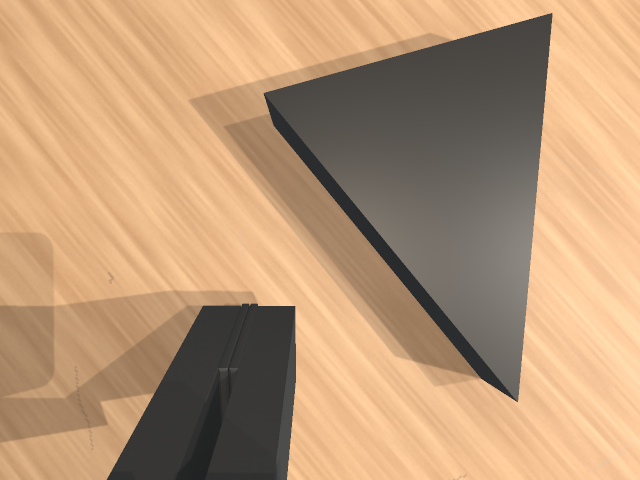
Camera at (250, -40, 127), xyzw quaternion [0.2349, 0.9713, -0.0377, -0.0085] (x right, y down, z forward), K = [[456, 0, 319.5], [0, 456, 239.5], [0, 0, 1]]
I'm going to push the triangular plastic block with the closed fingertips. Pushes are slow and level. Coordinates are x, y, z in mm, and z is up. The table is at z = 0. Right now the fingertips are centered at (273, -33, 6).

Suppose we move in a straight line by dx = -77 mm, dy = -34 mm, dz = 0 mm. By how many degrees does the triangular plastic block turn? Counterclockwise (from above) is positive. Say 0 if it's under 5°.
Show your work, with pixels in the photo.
The push goes from (251, 340) to (450, 96).
In the photo, it goes mostly up.
The center of mass is at (431, 175). Projected to the push's height, it's at (426, 180).
The push's line passes left of the center of mass.
Pushing up, left of the center of mass, turns it clockwise.
Answer: -40

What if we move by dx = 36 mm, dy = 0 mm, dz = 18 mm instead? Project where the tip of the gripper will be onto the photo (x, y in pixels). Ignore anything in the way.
(94, 426)

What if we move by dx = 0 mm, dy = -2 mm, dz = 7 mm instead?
(244, 337)

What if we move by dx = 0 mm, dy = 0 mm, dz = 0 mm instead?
(250, 340)

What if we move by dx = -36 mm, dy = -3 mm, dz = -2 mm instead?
(366, 266)
